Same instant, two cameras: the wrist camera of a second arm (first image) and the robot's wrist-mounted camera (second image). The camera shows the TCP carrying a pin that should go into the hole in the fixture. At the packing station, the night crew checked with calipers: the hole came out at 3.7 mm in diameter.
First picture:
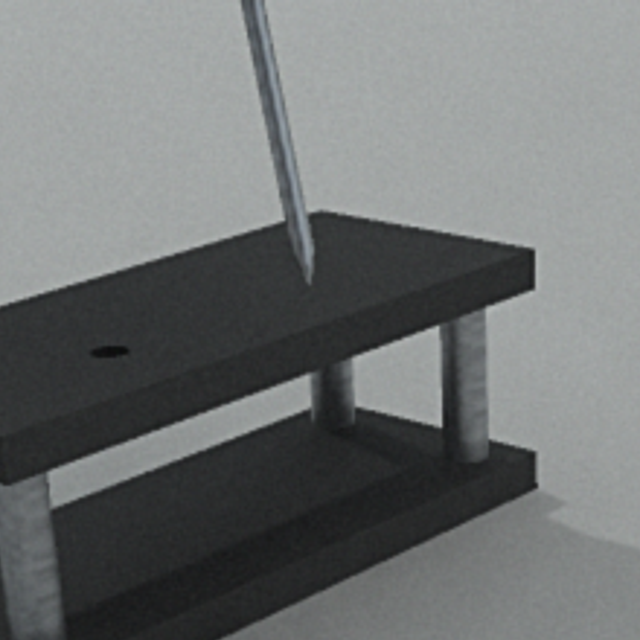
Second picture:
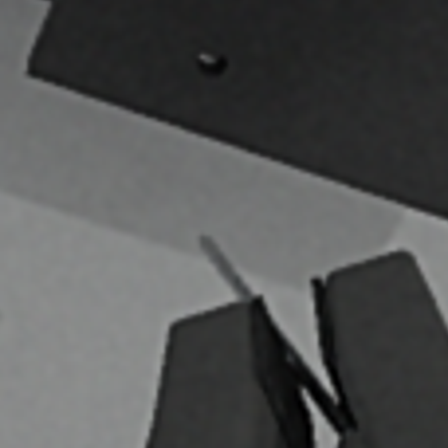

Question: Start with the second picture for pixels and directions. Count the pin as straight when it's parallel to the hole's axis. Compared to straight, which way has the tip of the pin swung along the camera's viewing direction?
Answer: Away from the camera
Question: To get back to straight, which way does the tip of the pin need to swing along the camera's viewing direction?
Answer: Toward the camera
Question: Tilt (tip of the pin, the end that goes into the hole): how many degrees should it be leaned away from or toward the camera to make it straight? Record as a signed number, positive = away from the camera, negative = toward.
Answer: -13°
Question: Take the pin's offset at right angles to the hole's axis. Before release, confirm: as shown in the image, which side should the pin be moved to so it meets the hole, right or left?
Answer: Right
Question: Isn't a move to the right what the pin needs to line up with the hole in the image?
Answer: Yes
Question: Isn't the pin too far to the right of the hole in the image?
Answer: No
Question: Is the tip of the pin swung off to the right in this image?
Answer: No.
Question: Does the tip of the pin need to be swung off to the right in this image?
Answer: Yes.
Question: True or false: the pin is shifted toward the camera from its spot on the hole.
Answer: False
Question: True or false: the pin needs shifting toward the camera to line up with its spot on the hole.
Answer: True
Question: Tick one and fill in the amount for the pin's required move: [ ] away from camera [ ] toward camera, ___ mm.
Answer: Toward camera, 20.4 mm
